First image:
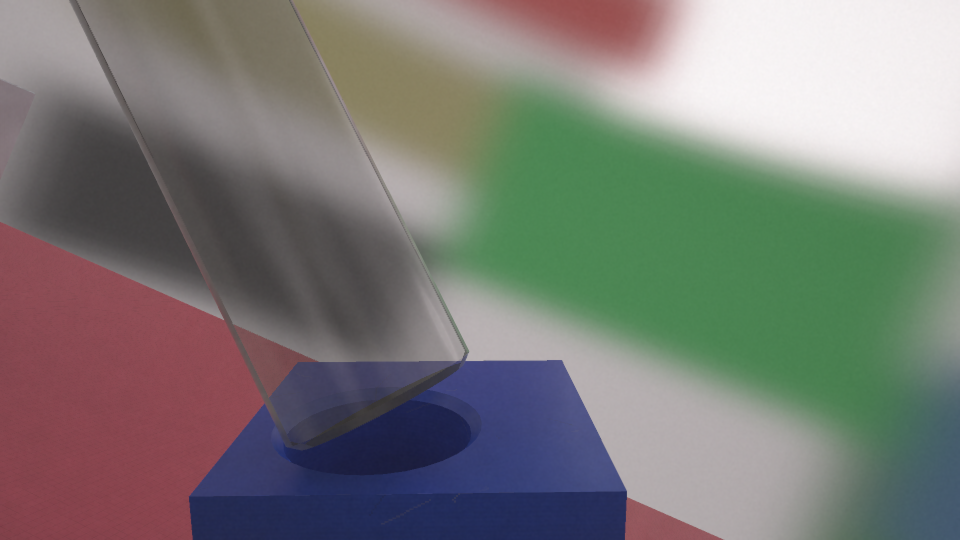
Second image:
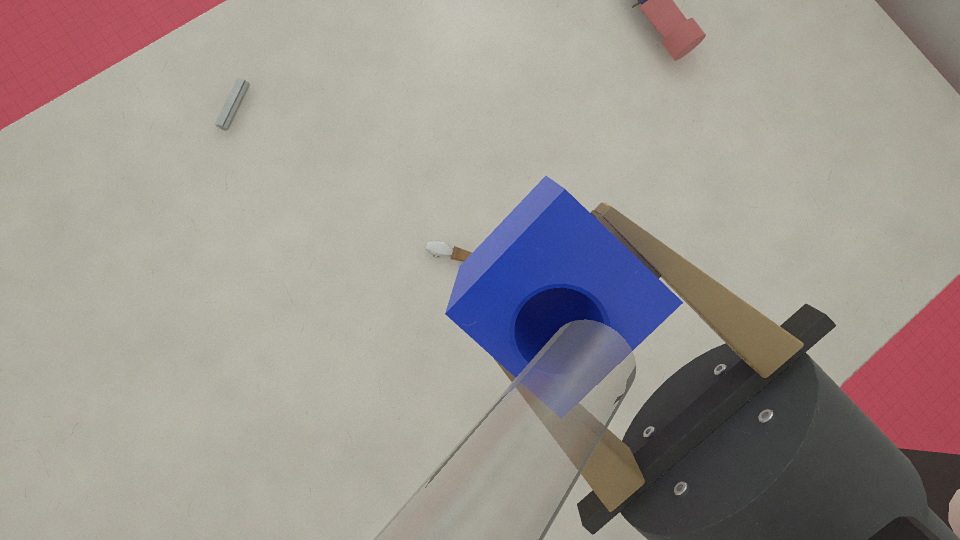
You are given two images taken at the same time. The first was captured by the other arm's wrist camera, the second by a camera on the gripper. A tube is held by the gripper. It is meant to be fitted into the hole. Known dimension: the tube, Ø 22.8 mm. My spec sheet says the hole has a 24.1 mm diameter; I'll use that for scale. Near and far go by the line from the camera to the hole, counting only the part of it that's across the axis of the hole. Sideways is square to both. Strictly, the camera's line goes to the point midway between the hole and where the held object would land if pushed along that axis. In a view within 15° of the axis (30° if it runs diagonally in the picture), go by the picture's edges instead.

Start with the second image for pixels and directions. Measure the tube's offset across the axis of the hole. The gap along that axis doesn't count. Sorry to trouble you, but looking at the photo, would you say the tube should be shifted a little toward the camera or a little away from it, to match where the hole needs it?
toward

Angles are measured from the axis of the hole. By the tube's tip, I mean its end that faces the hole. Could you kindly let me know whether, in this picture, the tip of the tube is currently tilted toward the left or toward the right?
The tip is tilted toward the right.

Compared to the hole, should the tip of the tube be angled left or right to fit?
Left.

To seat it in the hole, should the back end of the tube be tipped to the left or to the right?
right

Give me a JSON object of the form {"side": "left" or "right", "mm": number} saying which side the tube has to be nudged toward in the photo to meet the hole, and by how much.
{"side": "left", "mm": 5.7}

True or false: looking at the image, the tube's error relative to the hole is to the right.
True

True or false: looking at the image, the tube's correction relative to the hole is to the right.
False
